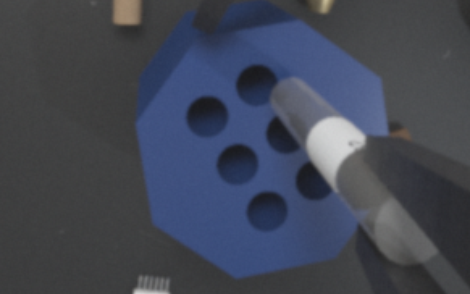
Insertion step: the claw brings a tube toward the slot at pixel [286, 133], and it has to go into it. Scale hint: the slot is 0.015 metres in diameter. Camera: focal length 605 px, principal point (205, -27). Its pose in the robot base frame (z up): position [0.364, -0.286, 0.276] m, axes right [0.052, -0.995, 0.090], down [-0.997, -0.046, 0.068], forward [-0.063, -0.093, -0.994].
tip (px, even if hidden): (290, 97)
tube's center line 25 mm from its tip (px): (310, 119)
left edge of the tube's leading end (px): (272, 98)
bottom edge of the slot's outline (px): (286, 153)
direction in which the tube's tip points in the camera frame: [-0.11, -0.06, 0.99]
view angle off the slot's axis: 22°
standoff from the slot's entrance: 6.7 mm
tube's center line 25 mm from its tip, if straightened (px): (309, 120)
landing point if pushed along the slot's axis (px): (286, 92)

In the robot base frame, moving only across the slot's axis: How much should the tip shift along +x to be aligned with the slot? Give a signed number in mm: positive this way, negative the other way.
-14.6

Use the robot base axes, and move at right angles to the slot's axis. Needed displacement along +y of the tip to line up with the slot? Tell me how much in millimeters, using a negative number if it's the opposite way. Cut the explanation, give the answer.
-1.1

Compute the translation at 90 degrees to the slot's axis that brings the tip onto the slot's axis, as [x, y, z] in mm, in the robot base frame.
[-14.6, -1.1, 0.0]

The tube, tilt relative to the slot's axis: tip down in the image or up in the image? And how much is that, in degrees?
0°

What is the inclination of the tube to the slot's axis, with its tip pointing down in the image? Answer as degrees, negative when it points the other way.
0

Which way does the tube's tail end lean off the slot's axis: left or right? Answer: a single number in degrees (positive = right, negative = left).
+1

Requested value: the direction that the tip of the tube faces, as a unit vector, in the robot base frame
[-0.01, 0.02, -1.00]

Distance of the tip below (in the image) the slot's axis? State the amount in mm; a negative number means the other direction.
-14.7

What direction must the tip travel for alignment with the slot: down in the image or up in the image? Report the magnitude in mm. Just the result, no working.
14.7 mm down
